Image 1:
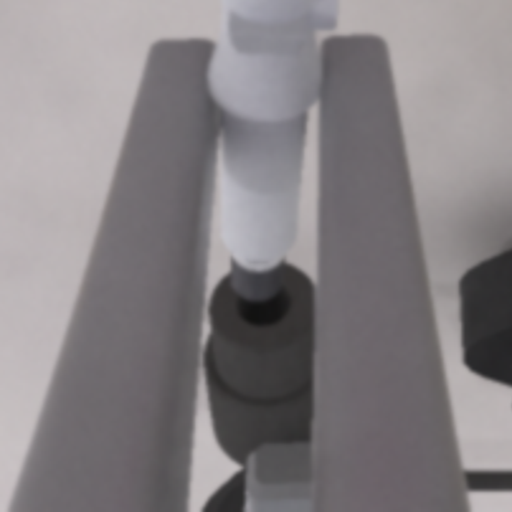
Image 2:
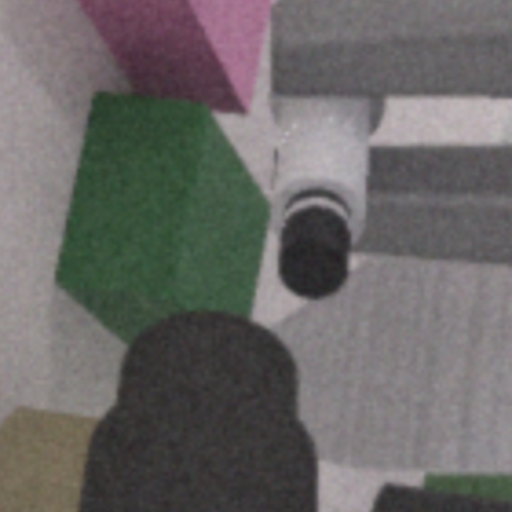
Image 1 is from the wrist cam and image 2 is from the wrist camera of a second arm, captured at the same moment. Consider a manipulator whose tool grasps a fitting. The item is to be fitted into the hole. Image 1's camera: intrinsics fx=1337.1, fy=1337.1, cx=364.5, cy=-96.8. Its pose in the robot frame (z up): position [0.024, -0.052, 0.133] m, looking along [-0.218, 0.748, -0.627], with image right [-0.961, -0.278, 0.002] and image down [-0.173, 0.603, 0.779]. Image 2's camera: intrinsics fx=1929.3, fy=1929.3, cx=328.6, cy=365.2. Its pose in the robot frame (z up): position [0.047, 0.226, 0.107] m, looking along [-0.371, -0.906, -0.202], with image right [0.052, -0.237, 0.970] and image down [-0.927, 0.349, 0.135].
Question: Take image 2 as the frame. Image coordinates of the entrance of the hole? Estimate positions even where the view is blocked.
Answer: x=209, y=378

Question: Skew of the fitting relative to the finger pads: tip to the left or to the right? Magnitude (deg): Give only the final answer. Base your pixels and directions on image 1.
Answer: 5 degrees left

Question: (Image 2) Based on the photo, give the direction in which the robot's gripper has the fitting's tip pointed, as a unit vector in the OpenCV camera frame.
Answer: [-0.04, 0.55, -0.84]

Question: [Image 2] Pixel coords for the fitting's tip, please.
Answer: x=312, y=270

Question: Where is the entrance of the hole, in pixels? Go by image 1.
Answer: x=263, y=302

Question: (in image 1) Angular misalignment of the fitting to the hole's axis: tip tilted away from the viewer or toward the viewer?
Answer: Away

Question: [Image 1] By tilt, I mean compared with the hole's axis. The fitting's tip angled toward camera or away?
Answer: away

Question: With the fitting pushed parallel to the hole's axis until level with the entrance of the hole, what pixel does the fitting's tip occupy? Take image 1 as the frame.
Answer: x=265, y=358

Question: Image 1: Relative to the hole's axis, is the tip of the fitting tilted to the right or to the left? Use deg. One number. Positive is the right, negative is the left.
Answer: -5

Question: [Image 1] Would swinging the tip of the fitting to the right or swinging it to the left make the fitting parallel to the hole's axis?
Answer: Right

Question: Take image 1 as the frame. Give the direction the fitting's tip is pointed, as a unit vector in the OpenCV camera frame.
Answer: [-0.08, 0.77, 0.63]

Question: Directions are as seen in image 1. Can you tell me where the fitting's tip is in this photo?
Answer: x=257, y=278

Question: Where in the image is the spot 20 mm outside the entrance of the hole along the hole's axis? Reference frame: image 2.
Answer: x=221, y=226

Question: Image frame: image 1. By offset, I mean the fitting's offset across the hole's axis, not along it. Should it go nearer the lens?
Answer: No

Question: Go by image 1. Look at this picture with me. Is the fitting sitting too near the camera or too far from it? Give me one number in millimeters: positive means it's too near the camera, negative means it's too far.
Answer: +7.6 mm

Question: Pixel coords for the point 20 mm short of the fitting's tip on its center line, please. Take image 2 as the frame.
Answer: x=322, y=156

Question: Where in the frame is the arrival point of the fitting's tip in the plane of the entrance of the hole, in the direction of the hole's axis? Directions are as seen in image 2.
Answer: x=311, y=383

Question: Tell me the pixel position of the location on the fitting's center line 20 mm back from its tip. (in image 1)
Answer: x=262, y=158

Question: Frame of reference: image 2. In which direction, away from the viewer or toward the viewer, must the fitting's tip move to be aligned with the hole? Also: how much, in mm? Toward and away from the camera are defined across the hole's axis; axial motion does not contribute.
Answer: 0.1 mm toward
